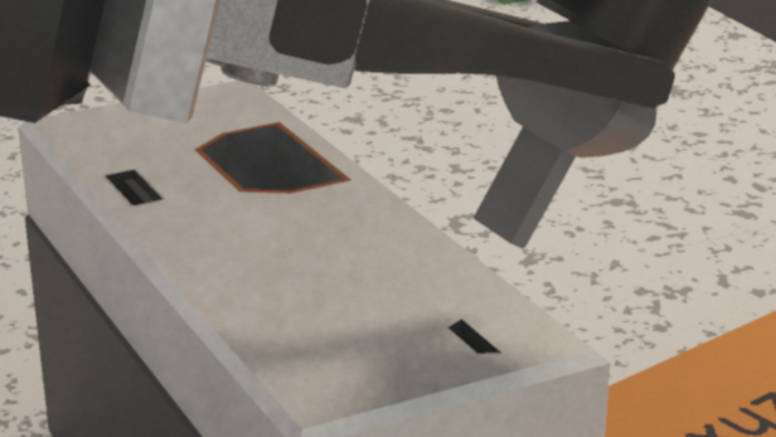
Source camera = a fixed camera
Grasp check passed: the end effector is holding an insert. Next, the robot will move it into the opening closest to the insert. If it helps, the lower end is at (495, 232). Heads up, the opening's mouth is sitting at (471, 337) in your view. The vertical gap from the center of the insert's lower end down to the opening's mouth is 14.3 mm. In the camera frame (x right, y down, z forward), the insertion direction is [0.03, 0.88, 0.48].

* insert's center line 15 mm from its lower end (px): (557, 120)
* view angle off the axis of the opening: 61 degrees
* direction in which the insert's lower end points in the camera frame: [-0.45, 0.86, 0.23]
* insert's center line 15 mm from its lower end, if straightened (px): (500, 114)
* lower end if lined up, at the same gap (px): (475, 233)
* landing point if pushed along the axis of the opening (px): (491, 336)
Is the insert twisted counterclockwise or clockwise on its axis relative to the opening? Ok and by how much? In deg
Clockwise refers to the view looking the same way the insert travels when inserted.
14 degrees counterclockwise
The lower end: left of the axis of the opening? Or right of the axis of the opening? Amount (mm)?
2.4 mm right
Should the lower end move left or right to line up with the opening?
left
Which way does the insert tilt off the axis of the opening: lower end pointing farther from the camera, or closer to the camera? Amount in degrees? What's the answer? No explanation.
17 degrees closer
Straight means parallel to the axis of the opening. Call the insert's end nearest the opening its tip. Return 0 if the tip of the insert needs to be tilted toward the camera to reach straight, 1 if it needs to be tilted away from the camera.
1
